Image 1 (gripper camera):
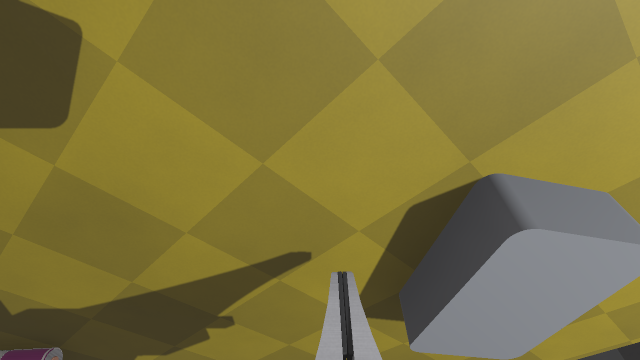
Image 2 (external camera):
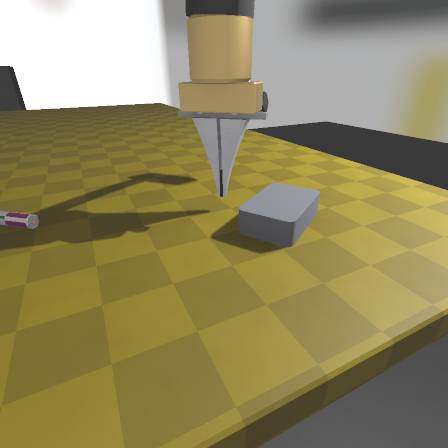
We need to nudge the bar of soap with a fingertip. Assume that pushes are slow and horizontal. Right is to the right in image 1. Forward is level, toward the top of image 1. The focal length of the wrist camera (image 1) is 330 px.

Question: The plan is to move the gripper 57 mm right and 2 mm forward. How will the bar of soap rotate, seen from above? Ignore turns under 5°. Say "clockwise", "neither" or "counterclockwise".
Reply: clockwise

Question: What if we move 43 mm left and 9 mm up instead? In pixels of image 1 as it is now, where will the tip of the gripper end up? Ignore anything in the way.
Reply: [223, 297]

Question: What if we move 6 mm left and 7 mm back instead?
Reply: [325, 285]

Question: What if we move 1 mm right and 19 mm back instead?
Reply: [342, 301]
